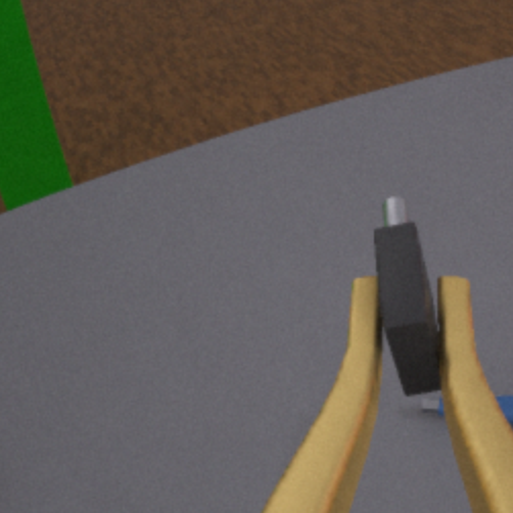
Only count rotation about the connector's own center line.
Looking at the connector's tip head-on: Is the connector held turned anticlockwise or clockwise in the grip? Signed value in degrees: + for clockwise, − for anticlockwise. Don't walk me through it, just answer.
11
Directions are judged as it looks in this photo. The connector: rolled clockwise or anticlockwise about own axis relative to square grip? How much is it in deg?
anticlockwise, 11 deg
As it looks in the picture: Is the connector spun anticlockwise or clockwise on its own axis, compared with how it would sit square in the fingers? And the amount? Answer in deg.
anticlockwise, 11 deg
